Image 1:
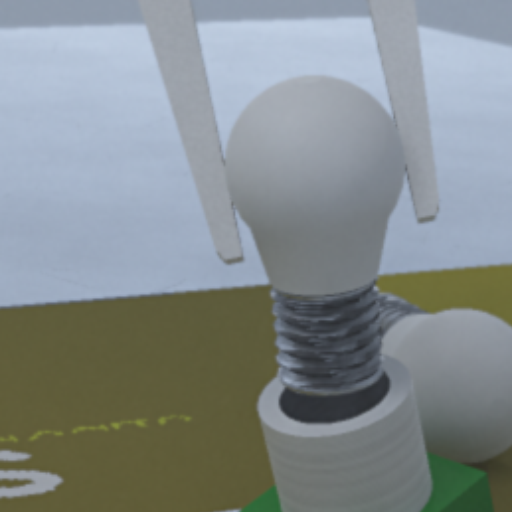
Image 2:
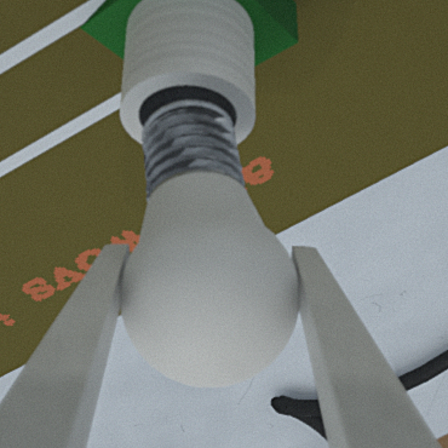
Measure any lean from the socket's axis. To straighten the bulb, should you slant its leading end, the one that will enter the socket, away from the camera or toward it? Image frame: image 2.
toward

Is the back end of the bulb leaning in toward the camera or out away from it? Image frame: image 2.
toward

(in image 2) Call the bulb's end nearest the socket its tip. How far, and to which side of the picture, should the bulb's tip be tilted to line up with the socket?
6.9° to the right
